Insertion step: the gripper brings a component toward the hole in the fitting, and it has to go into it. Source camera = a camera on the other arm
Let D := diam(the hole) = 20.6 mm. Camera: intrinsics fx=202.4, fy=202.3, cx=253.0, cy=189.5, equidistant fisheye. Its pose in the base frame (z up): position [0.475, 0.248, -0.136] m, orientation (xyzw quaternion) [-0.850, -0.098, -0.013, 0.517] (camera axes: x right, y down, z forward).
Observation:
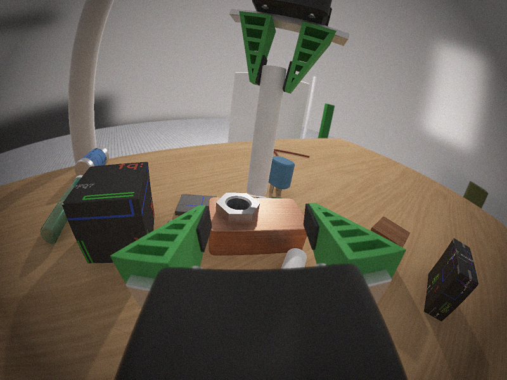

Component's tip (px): (256, 190)
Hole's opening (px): (238, 202)
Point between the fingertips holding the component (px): (270, 87)
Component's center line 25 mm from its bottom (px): (260, 165)
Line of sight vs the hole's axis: 58.3 degrees
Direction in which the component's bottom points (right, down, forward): [-0.12, 0.88, 0.46]
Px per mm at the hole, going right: 1.1
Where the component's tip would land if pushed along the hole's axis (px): (255, 200)
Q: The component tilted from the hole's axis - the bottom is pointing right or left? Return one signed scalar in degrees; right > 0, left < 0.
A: 0.0
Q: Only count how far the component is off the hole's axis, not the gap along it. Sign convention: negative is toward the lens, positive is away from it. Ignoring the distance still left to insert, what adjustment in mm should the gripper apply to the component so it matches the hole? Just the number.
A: -8.0
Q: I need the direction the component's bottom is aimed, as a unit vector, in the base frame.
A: [0.00, 0.00, -1.00]
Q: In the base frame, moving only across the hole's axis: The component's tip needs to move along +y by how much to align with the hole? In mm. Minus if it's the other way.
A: -9.7
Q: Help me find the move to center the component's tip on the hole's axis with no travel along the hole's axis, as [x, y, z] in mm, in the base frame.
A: [-13.7, -9.7, 0.0]
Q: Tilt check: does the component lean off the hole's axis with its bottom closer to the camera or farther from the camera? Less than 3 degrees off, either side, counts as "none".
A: none
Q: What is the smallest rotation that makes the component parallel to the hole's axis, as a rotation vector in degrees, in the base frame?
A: [0, 0, 0]
